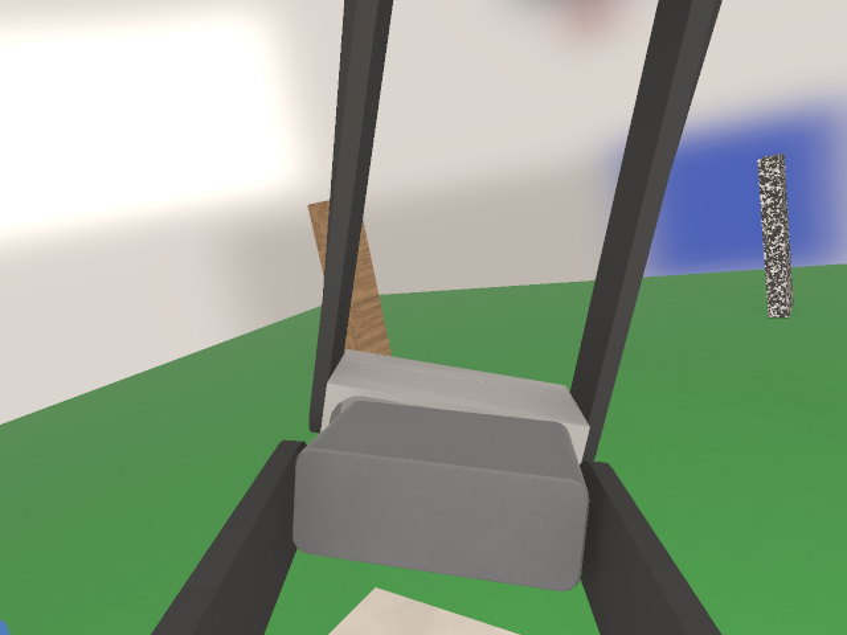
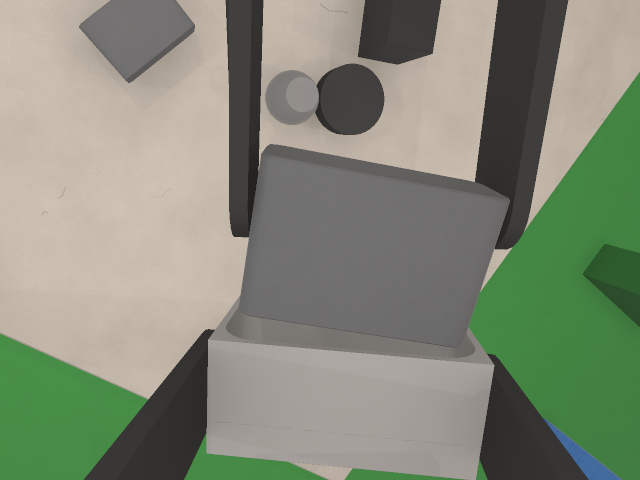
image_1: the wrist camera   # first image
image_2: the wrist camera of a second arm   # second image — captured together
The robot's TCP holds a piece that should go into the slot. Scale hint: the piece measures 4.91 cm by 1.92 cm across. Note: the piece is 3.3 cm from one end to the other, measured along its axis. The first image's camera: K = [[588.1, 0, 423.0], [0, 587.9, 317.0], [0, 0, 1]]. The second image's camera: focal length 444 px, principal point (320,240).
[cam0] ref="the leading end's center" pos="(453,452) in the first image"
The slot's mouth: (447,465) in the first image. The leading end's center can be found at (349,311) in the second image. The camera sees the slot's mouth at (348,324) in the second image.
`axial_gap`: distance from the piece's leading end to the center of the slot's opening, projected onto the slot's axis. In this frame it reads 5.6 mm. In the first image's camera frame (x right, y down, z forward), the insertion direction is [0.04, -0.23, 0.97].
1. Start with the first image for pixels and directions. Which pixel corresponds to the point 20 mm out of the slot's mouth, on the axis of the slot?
(447,513)
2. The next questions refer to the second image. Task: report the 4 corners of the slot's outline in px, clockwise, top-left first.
(245,296), (453,313), (483,360), (218,337)
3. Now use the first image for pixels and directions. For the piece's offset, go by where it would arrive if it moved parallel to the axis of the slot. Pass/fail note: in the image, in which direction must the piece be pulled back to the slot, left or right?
Left
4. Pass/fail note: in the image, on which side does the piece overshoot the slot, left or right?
Right
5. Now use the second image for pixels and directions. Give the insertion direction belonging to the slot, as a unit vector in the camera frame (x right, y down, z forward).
[-0.07, 0.98, 0.21]
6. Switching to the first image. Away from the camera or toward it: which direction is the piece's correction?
Away from the camera.
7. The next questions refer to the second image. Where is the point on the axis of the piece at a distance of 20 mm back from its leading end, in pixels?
(369,229)
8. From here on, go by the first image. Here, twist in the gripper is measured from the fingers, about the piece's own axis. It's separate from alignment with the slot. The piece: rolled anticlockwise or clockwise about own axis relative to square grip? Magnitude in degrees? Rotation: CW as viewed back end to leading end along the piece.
0°
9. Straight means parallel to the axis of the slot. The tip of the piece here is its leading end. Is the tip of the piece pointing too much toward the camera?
No
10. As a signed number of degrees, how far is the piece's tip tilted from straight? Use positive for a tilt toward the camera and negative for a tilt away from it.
-7°
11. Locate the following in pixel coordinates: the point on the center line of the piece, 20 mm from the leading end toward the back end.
(442,488)
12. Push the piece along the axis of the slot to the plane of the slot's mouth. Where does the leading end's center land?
(452,441)
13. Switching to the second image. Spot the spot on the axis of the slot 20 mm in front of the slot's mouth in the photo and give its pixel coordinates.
(355,244)
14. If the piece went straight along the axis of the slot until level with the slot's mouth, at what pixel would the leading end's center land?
(347,334)
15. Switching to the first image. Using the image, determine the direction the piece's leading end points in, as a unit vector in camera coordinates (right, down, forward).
[0.15, -0.11, 0.98]
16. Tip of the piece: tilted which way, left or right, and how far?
6° to the right
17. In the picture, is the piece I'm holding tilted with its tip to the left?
No
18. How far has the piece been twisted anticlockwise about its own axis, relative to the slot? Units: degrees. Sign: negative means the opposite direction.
6
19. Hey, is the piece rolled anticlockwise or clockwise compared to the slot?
Anticlockwise
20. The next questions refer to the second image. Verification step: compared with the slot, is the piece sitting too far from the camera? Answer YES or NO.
NO
